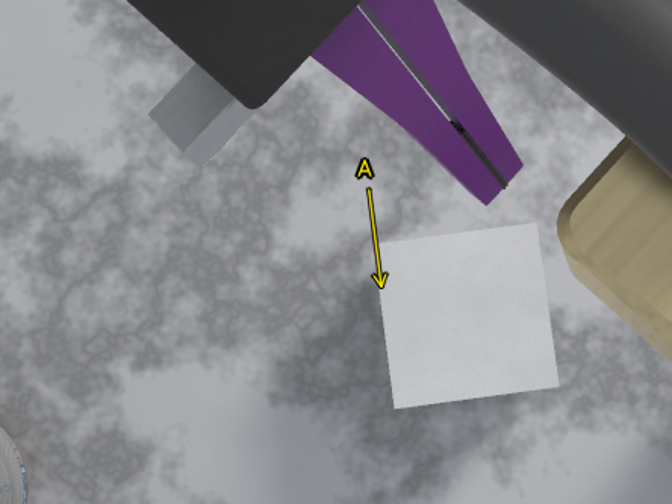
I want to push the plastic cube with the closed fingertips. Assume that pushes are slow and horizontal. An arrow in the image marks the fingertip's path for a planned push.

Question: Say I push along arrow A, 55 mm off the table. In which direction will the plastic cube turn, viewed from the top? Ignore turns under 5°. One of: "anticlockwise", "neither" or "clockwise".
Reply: anticlockwise

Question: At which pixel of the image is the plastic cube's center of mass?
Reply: (466, 313)
